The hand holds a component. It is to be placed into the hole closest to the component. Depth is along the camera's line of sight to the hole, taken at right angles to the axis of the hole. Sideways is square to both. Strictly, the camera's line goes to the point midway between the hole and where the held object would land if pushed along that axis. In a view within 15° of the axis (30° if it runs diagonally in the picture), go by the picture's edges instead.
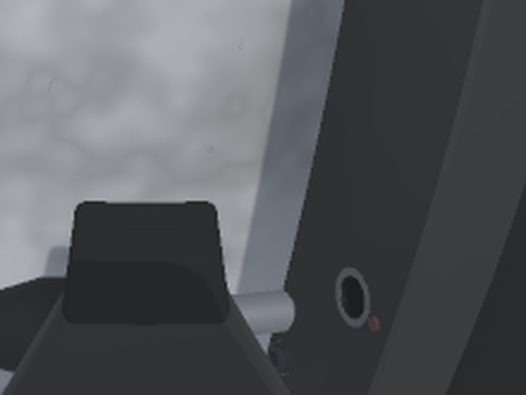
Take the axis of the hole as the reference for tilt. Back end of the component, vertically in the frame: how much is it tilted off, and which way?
3°, up

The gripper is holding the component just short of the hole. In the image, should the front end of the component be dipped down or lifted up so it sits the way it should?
up

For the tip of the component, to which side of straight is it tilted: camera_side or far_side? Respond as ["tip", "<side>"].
["tip", "far_side"]

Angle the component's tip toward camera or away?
toward

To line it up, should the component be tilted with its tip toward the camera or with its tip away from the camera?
Tilt it 6° with its tip toward the camera.
